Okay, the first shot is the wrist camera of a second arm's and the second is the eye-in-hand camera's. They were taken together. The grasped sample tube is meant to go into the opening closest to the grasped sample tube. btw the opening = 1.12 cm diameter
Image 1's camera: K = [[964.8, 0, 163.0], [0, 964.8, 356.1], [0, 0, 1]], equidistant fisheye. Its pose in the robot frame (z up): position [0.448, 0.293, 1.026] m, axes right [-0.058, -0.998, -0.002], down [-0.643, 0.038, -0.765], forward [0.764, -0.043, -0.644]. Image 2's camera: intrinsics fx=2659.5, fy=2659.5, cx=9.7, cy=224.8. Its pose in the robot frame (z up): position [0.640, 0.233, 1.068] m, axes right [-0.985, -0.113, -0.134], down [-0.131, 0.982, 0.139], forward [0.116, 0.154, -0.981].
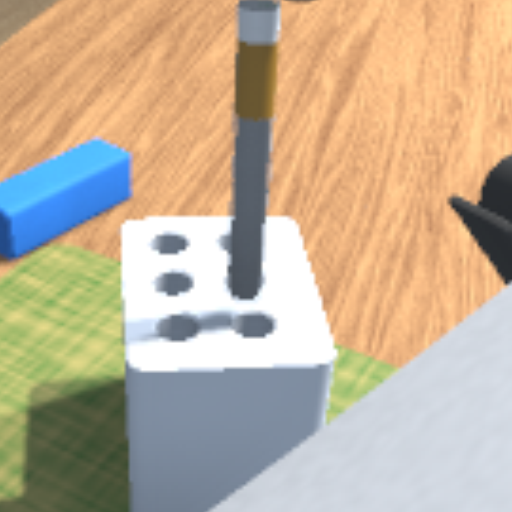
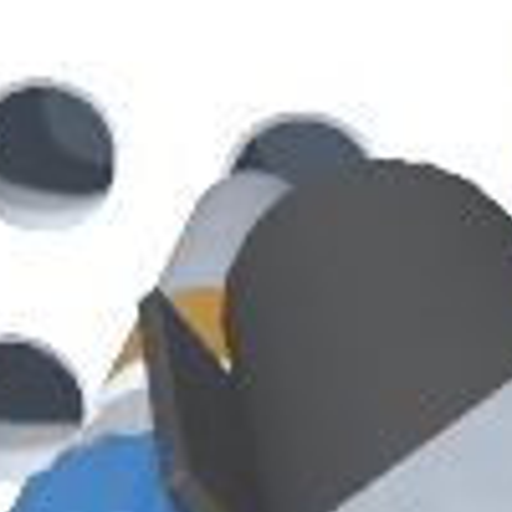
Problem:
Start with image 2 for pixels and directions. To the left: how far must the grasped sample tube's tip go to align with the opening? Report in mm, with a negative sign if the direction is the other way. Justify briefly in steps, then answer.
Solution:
Tip at (251, 233), opening at (302, 195)
Gap along the axis ≈ 6.9 mm
Pushed straight in, it lands at (255, 220)
Its miss has a component of 46.0 px to the left
Scale that way ≈ 13.57 px/mm
Offset = 46.0 / 13.57 = 3.4 mm
Answer: -3.4
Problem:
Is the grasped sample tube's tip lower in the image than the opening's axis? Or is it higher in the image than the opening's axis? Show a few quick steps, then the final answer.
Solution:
Tip at (251, 233), opening at (302, 195)
Gap along the axis ≈ 6.9 mm
Pushed straight in, it lands at (255, 220)
Its miss has a component of 25.0 px toward the bottom of the picture
Scale that way ≈ 13.39 px/mm
Offset = 25.0 / 13.39 = 1.9 mm
Answer: lower
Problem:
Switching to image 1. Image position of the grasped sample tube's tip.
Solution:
(244, 294)
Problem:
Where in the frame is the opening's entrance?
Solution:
(252, 322)
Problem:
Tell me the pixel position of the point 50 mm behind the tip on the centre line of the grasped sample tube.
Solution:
(254, 118)
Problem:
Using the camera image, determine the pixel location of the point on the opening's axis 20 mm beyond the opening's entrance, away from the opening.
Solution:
(257, 258)
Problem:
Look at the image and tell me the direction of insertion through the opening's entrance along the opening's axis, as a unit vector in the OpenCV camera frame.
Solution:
[0.00, 0.76, 0.64]
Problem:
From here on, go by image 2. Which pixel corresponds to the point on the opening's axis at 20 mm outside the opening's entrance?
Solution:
(294, 234)
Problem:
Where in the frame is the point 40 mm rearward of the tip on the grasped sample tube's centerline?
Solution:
(220, 333)
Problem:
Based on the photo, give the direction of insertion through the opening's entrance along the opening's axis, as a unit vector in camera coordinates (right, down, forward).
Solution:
[0.13, -0.14, 0.98]
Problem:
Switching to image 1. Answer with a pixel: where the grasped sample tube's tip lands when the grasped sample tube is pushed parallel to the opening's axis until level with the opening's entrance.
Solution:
(242, 315)
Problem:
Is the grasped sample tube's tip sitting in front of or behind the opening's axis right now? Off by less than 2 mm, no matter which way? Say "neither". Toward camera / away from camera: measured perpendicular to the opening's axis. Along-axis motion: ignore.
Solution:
behind
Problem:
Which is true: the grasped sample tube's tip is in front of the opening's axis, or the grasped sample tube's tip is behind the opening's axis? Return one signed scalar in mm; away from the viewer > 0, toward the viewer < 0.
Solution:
2.7
